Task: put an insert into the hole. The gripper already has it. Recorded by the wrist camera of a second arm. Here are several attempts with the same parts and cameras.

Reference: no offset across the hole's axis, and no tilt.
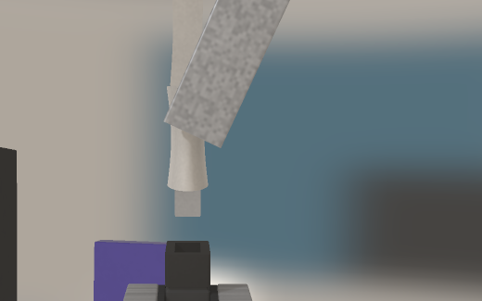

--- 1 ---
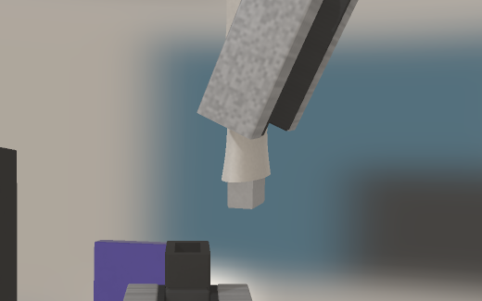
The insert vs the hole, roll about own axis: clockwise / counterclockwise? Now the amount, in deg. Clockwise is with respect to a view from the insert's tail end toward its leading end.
clockwise, 22 deg
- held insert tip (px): (246, 205)
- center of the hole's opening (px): (187, 247)
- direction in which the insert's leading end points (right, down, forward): [0.01, 0.97, 0.26]
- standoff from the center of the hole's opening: 10 mm

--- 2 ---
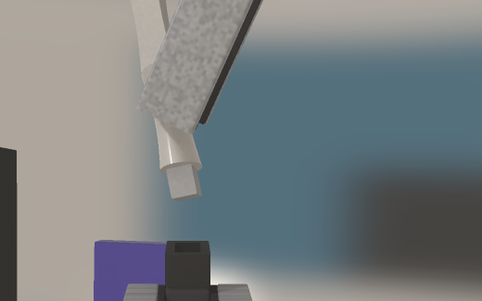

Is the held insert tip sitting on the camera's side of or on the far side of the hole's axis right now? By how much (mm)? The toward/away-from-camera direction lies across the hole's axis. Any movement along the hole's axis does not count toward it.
0 mm

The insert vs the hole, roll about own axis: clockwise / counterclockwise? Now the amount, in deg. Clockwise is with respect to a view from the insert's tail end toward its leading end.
clockwise, 7 deg
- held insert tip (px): (187, 197)
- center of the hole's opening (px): (187, 247)
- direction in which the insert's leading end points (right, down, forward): [0.19, 0.98, 0.01]
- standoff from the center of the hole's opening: 12 mm

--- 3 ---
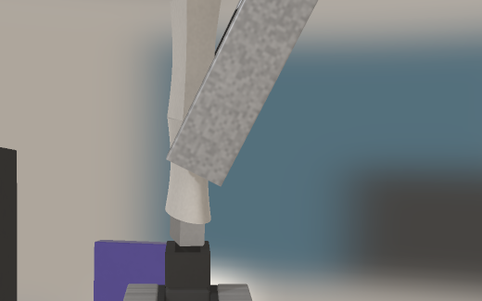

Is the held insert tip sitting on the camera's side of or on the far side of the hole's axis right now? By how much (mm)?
far side, 1 mm

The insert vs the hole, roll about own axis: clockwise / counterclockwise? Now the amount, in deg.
counterclockwise, 15 deg
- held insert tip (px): (186, 241)
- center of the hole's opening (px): (187, 247)
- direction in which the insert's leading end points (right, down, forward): [-0.03, 0.96, 0.28]
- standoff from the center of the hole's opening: 1 mm

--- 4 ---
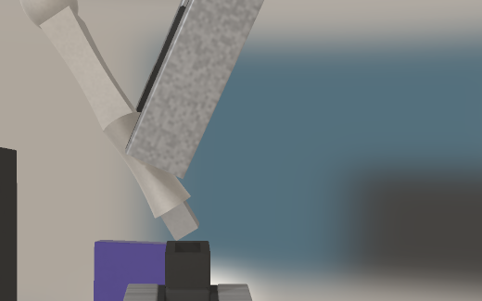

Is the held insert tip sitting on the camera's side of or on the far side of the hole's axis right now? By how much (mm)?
camera's side, 4 mm

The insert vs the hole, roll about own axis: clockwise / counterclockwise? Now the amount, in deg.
clockwise, 1 deg
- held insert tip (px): (188, 232)
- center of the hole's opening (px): (187, 247)
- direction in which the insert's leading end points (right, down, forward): [0.51, 0.85, 0.11]
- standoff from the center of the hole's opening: 5 mm

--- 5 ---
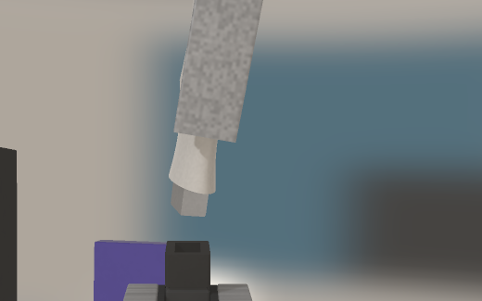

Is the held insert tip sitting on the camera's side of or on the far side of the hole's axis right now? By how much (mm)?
0 mm

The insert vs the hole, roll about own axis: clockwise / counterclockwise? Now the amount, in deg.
counterclockwise, 15 deg
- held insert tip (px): (187, 210)
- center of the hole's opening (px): (187, 247)
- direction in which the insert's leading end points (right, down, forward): [-0.13, 0.94, 0.31]
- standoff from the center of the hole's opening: 9 mm
